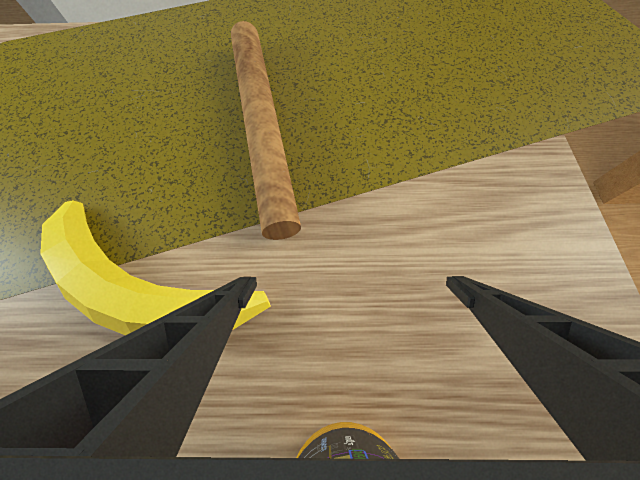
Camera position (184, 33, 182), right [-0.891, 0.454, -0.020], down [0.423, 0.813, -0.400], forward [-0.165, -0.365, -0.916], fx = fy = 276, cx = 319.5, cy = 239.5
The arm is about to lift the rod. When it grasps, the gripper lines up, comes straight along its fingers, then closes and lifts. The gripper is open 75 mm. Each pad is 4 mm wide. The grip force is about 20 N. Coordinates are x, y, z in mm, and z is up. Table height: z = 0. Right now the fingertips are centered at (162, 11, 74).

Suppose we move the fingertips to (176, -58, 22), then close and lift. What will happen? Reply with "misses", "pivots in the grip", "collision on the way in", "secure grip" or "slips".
slips

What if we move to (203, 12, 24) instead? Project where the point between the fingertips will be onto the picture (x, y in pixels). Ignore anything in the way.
(276, 340)

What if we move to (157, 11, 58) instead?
(358, 285)
